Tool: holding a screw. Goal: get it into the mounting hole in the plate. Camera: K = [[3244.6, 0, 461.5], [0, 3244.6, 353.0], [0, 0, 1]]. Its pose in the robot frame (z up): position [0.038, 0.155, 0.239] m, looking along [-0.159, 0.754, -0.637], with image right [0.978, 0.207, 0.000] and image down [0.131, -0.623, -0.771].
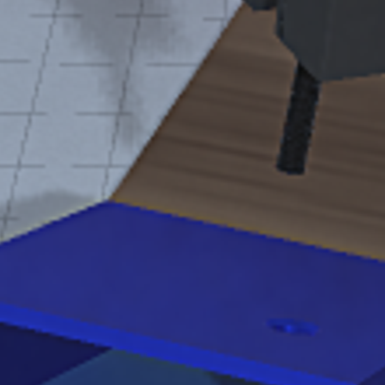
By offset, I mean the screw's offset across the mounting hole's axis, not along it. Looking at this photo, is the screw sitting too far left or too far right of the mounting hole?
It's sitting too far left.
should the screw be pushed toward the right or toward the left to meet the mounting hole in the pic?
toward the right
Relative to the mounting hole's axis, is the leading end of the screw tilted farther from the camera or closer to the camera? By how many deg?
Hard to tell from this view: probably between 8 degrees closer and 21 degrees farther. A closer look or another angle would help.
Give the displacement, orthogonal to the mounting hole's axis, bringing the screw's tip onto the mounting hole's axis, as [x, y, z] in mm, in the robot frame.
[2.4, -0.1, -0.1]
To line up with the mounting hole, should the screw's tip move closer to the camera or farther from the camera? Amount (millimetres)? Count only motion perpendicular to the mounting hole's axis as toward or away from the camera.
Closer, 0.5 mm
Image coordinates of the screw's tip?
(289, 170)
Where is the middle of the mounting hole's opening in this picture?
(292, 326)
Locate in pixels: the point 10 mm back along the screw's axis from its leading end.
(309, 73)
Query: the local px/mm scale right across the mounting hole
10.1
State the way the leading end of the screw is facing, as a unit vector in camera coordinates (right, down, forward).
[-0.21, 0.91, 0.35]
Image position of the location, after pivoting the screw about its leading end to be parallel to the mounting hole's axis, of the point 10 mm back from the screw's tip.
(303, 70)
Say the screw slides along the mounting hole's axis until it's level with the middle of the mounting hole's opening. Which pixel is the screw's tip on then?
(269, 321)
